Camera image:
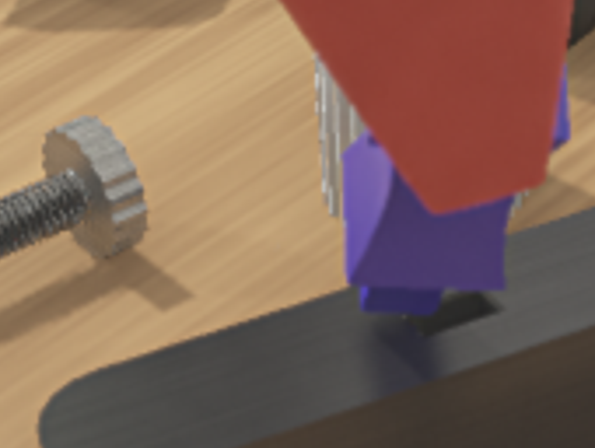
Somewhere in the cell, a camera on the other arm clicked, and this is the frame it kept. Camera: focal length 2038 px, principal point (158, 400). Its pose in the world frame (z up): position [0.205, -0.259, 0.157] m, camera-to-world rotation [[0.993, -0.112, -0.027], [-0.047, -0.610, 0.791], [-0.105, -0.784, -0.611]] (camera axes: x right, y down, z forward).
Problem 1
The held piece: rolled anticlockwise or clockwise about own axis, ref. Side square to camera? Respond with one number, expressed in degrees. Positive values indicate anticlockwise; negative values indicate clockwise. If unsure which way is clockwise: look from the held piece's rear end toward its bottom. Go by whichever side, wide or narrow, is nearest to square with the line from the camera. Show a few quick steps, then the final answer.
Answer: Across its bottom, its midline runs from (364, 299) to (427, 302)
Square to the camera, that would run from (365, 291) to (426, 310)
So it's rolled about 18° anticlockwise
Answer: 18
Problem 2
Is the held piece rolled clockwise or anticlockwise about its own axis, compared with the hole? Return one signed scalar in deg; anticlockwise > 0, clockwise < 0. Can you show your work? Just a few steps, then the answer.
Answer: Across its bottom, its midline runs from (364, 299) to (427, 302)
Matched to the hole, that would run from (367, 311) to (424, 290)
So it's rolled about 23° clockwise
Answer: -23
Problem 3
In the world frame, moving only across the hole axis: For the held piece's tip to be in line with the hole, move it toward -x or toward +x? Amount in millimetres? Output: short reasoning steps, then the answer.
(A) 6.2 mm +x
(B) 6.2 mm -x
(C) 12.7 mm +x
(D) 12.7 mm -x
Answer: Move to the right ≈ 6.3 mm, along [0.99, -0.13, 0.00]
Move further from the camera ≈ -0.2 mm, along [0.13, 0.99, 0.00]
x: 6.3 × 0.99 + -0.2 × 0.13 = 6.2 mm
Answer: A
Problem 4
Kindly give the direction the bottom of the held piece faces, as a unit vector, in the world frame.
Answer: [-0.12, 0.46, -0.88]
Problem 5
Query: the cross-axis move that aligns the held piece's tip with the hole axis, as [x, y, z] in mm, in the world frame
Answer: [6.2, -1.1, 0.0]
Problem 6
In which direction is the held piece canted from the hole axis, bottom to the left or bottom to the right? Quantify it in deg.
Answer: 10 degrees left
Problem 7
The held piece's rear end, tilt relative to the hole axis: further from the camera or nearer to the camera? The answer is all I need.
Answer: Nearer
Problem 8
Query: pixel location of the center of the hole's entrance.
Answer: (452, 310)
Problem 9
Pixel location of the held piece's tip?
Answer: (396, 300)
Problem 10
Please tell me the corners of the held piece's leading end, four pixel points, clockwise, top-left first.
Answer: (364, 287), (427, 289), (428, 314), (365, 312)
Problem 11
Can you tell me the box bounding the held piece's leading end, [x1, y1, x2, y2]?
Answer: [364, 287, 428, 314]
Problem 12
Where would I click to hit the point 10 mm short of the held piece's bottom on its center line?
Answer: (410, 257)
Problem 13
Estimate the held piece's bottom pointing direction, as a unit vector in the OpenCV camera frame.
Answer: [-0.05, 0.42, 0.90]
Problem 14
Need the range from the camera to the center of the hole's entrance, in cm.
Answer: 23.1 cm
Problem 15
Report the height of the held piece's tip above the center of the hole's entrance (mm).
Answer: 1.5
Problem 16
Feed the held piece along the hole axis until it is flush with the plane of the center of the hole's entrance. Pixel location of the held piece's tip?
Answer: (396, 311)
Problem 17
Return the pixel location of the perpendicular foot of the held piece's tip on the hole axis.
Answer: (452, 300)
